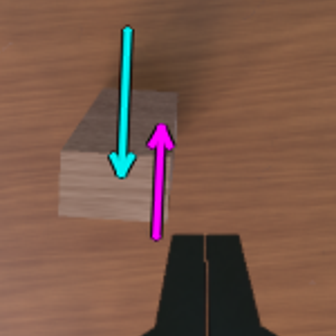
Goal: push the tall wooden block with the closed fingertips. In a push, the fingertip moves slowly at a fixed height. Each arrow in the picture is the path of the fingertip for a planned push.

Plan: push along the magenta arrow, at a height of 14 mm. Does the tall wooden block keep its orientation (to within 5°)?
No
